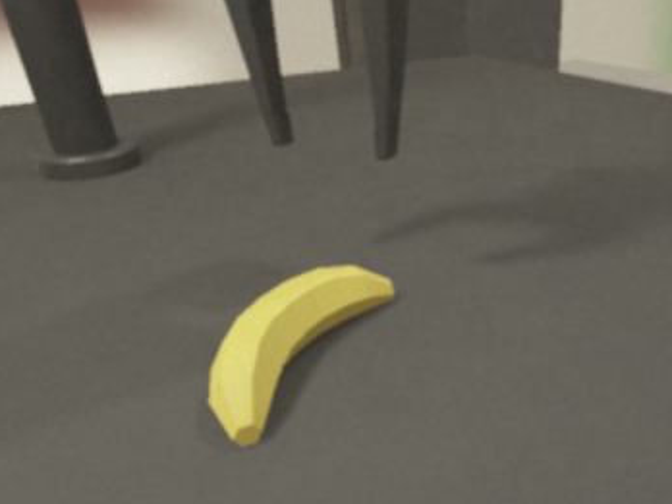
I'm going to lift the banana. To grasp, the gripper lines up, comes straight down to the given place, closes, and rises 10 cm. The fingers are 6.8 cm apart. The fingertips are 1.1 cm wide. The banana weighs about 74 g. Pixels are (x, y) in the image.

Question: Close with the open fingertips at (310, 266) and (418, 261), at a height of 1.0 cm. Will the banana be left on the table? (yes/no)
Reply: yes
